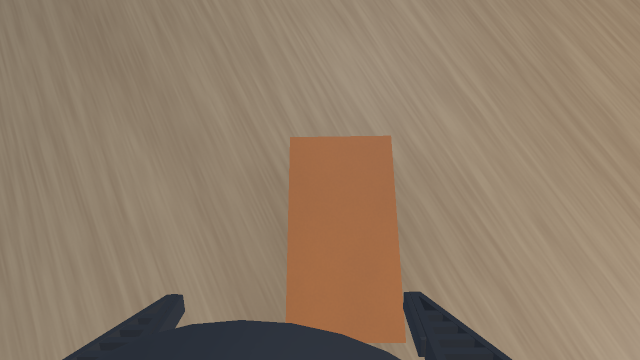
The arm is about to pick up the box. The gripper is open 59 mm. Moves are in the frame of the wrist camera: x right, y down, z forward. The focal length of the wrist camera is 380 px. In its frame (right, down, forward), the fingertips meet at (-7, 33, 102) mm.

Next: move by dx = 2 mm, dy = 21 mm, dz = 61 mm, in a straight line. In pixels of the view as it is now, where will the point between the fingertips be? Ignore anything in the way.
(307, 305)

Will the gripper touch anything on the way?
Yes.

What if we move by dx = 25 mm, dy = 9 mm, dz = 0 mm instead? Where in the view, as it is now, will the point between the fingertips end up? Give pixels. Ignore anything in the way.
(387, 334)

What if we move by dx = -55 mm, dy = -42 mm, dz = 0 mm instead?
(90, 144)

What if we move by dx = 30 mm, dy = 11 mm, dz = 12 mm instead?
(395, 327)

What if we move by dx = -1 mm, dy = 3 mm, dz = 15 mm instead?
(293, 295)
